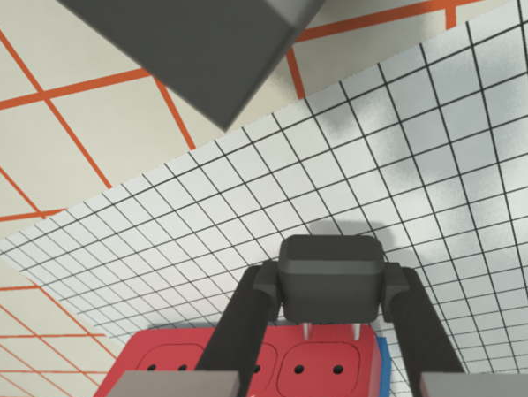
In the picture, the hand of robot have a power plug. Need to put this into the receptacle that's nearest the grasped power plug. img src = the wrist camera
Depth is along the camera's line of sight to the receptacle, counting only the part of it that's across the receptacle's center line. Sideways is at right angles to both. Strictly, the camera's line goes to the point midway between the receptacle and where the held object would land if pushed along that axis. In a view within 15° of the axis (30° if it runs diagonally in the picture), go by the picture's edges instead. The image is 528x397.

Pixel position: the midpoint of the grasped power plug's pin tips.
[330, 336]
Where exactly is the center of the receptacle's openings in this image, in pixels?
[318, 369]
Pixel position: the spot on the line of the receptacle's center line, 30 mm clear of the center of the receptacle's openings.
[299, 329]
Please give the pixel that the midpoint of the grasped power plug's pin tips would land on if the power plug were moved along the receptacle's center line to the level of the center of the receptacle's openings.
[344, 370]
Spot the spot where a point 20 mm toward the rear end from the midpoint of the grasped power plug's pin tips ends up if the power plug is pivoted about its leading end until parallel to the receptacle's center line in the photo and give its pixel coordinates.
[317, 304]
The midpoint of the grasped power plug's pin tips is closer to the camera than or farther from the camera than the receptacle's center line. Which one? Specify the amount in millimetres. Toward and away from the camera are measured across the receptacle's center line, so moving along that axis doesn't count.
7 mm closer
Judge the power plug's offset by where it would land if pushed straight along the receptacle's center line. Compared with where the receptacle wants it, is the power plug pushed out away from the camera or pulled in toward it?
Pulled in
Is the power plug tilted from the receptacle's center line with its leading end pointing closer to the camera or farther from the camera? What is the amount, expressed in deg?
5° farther
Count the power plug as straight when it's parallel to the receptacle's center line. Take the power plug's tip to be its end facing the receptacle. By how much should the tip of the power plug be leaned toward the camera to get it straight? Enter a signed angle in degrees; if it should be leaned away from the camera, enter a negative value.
5°
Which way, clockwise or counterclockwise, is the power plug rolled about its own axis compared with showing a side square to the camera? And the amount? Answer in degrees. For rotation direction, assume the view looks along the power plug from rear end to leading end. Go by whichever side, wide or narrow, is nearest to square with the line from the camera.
0°
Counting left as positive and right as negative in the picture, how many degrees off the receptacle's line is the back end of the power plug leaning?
-13°
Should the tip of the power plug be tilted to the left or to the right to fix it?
The tip should be tilted to the right.
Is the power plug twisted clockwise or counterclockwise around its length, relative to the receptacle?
Counterclockwise
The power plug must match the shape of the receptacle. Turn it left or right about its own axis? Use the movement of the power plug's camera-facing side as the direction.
Left
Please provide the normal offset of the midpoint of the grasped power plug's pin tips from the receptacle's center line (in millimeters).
13
